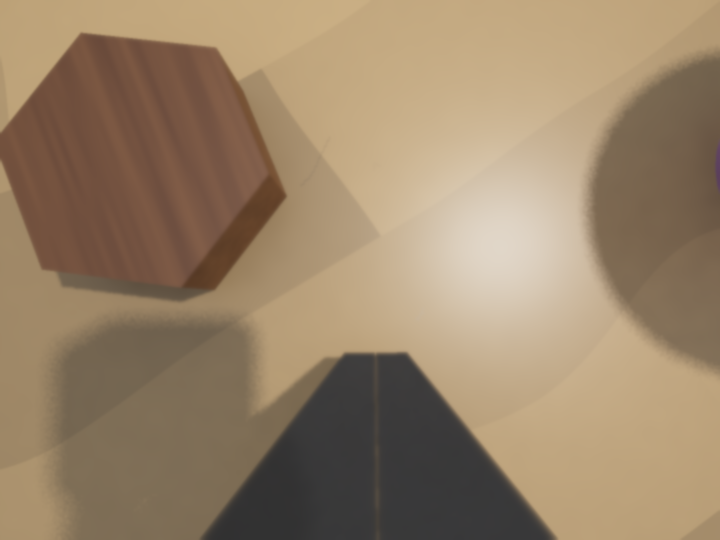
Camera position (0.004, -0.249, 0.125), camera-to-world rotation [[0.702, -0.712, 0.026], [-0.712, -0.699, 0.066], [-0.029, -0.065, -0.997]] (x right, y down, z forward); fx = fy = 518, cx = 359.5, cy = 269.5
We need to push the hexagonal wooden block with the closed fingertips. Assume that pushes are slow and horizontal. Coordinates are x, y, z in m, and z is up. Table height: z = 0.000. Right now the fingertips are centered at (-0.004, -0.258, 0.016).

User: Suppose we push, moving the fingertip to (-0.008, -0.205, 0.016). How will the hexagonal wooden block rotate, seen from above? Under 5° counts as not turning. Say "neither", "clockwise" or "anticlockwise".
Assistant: neither
